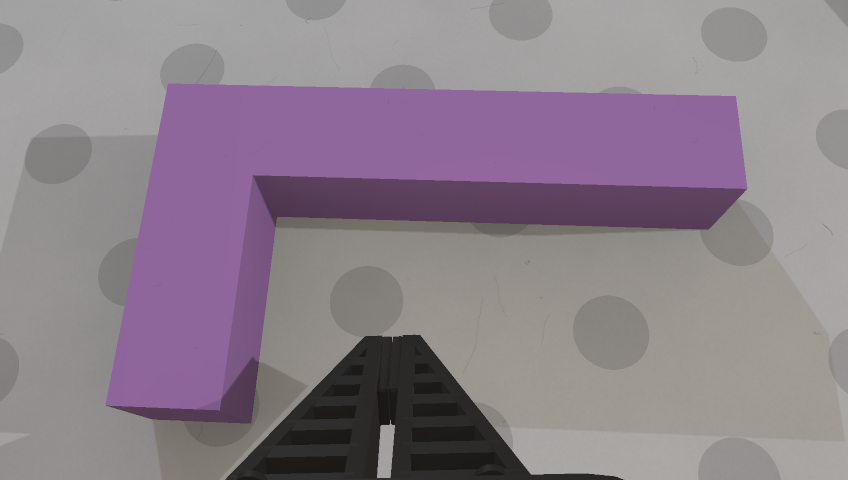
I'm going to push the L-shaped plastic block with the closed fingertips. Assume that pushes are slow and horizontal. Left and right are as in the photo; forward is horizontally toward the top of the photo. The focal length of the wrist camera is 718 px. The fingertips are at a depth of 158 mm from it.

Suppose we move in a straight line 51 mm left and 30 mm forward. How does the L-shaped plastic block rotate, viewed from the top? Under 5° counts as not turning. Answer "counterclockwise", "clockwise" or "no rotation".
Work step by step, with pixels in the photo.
The push goes from [393, 352] to [180, 227].
In the photo, it goes mostly left.
The center of mass is at [380, 196]. Projected to the push's height, it's at [377, 186].
The push's line passes below the center of mass.
Pushing left, below the center of mass, turns it clockwise.
Answer: clockwise

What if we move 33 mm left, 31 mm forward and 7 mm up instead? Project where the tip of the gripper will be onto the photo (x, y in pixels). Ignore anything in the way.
[250, 211]

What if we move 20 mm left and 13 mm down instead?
[313, 363]
